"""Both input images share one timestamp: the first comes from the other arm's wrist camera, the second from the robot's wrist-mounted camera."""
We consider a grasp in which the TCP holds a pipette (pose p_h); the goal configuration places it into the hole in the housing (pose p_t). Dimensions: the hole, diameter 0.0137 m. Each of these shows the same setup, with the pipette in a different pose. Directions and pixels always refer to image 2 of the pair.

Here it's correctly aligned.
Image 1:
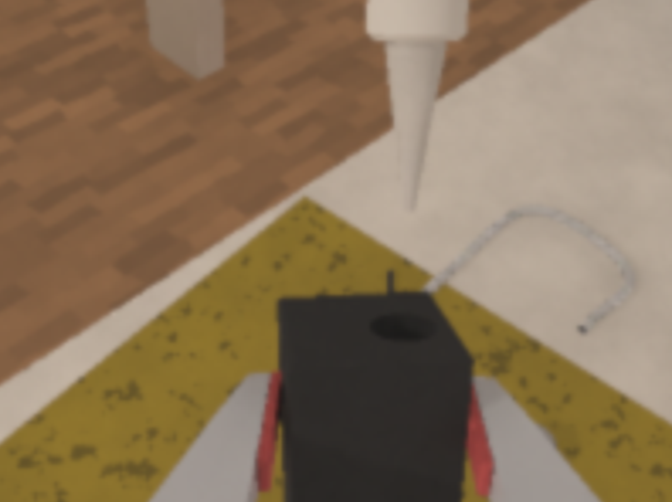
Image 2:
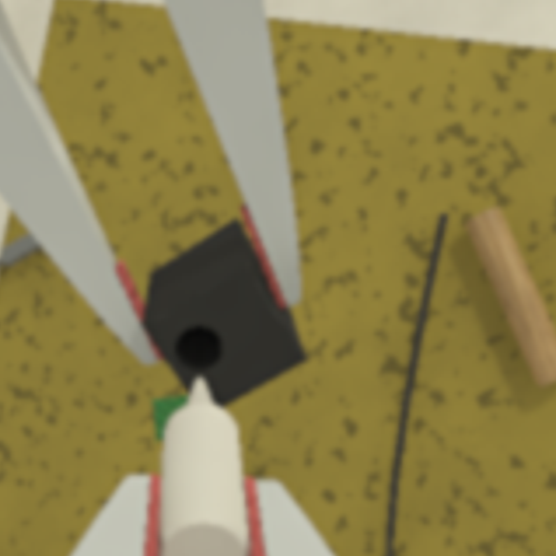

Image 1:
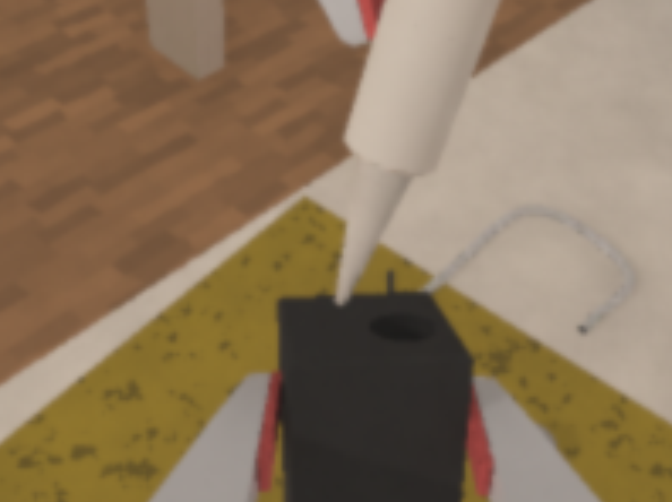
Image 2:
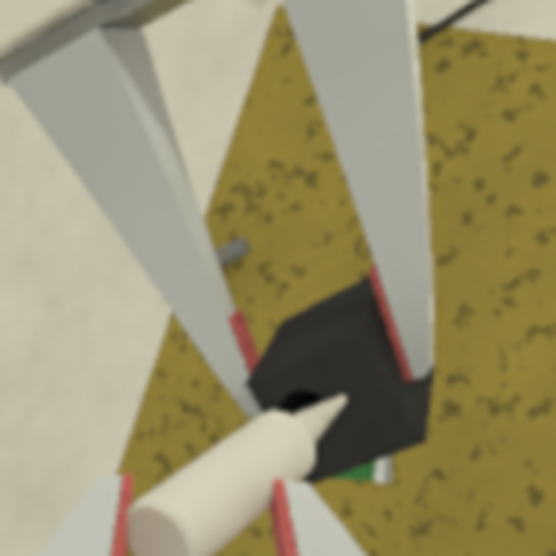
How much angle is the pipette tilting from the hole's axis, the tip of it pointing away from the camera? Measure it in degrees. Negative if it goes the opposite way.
-4
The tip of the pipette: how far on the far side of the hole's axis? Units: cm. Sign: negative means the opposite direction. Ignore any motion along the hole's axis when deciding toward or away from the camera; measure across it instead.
-1.1
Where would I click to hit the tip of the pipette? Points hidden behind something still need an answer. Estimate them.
[342, 399]
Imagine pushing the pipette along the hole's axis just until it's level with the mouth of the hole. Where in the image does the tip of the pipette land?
[345, 388]

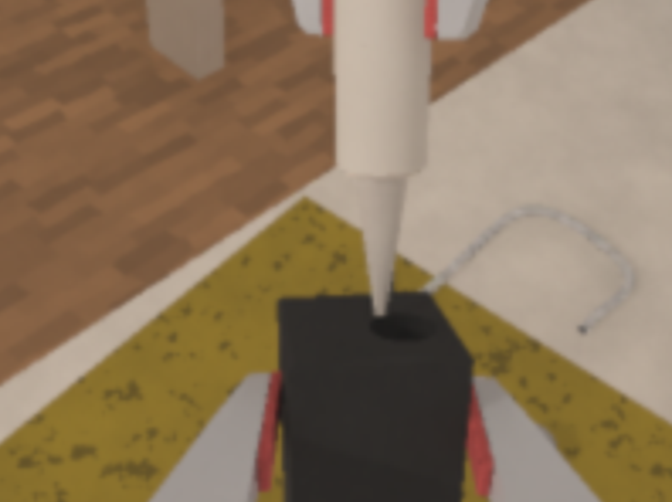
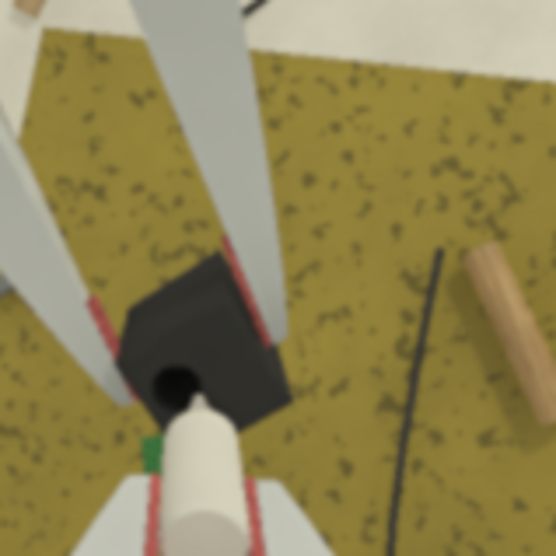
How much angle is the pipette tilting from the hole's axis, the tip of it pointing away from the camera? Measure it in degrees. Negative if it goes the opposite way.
3
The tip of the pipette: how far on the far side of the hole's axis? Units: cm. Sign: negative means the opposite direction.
0.2
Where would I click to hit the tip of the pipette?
[199, 398]
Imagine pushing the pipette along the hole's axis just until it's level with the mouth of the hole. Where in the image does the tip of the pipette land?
[198, 396]

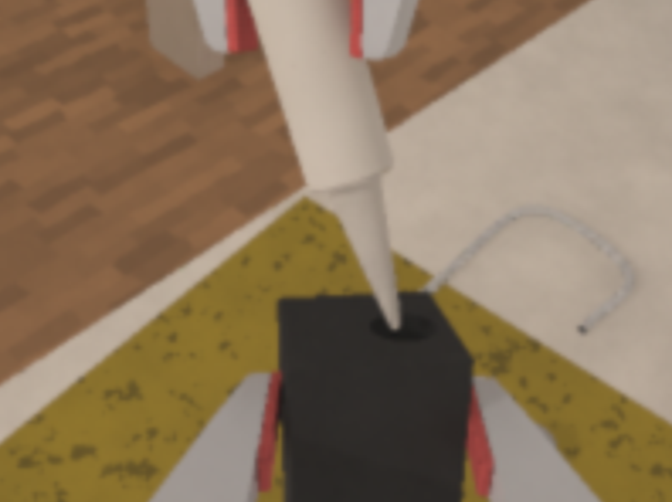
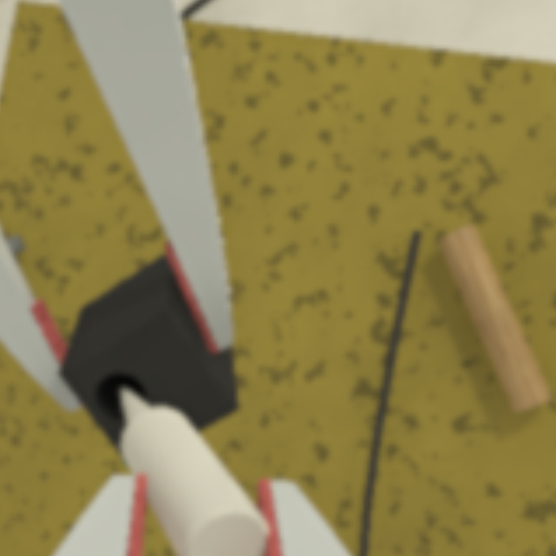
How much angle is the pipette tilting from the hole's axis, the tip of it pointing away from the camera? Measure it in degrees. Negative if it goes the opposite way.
6
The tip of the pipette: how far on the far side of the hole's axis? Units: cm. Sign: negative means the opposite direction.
-0.2
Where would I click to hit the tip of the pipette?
[124, 392]
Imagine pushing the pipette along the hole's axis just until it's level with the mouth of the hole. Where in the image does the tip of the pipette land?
[124, 392]

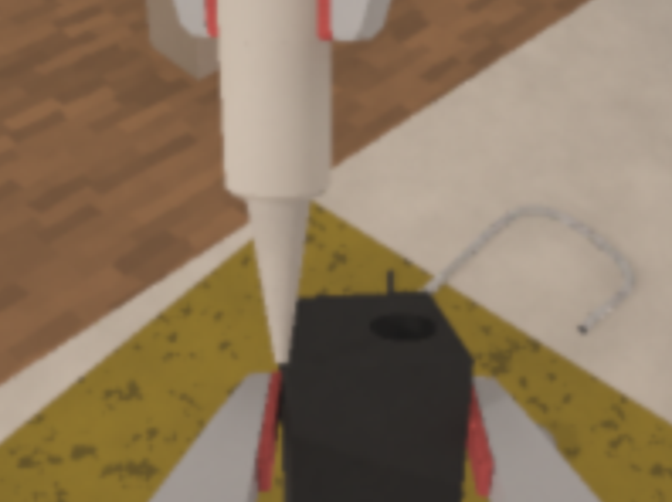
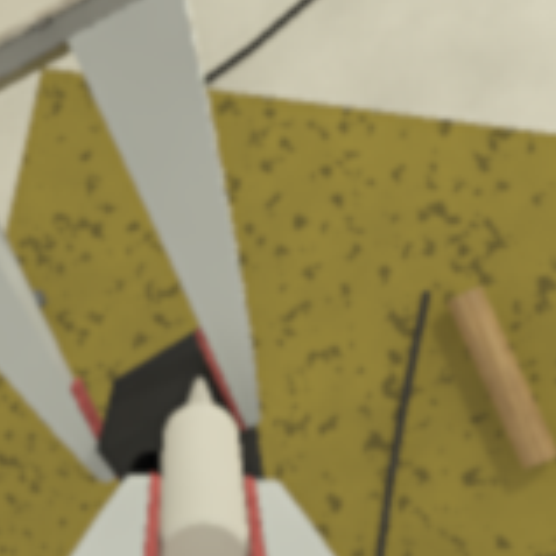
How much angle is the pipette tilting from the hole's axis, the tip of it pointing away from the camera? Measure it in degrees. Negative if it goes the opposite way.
-2
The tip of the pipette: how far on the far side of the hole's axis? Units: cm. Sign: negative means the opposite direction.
-2.8
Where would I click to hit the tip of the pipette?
[199, 382]
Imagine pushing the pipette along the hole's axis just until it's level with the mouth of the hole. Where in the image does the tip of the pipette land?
[199, 378]
